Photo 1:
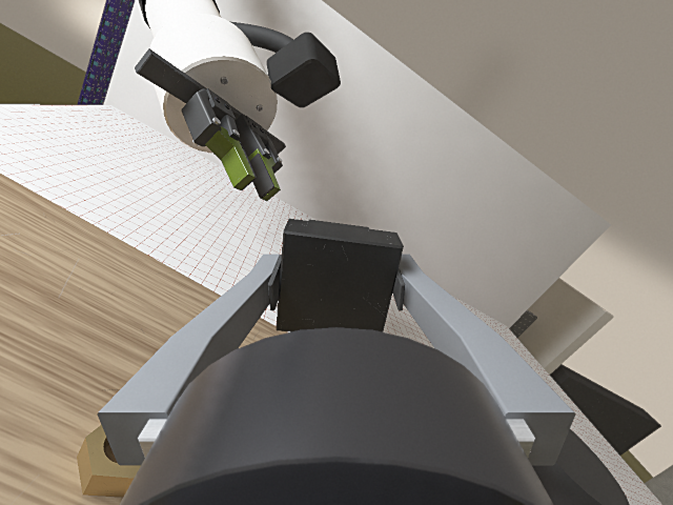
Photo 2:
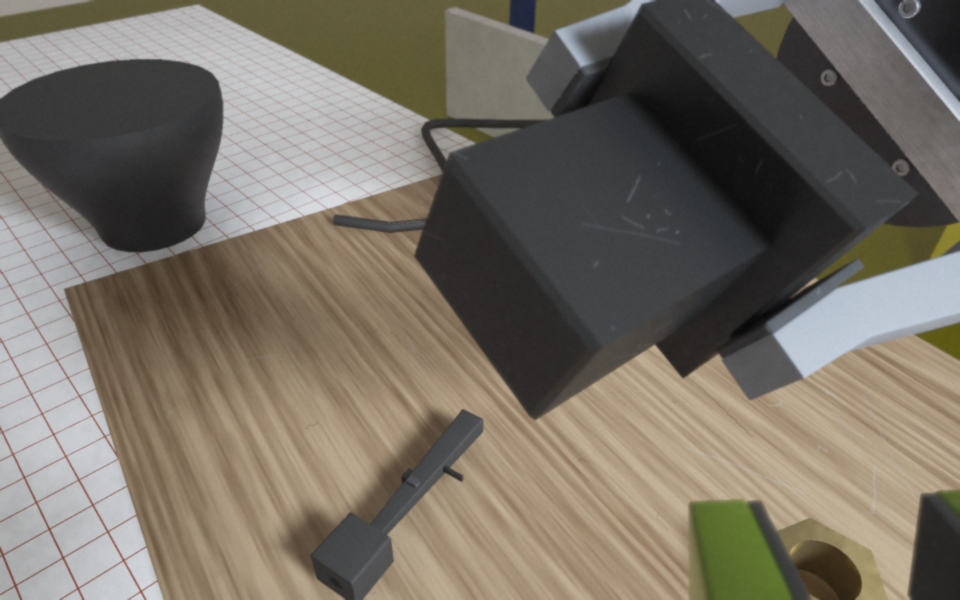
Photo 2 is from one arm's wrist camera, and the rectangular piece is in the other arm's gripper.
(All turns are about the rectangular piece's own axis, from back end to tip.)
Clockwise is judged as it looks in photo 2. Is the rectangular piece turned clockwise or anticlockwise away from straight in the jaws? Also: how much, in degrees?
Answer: Anticlockwise, 7.8°
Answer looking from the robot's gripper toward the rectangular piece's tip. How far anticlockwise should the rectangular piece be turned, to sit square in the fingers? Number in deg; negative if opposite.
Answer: 7.8
